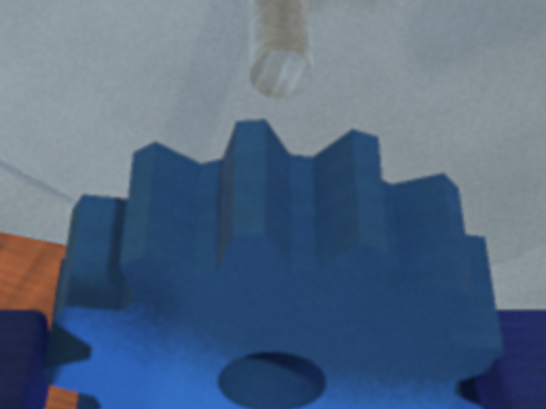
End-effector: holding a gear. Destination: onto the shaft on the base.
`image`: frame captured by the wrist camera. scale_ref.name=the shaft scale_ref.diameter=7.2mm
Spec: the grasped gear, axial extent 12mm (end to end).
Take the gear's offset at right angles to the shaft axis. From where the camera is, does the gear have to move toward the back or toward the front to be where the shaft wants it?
back

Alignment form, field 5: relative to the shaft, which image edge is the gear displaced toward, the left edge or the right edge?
Left edge
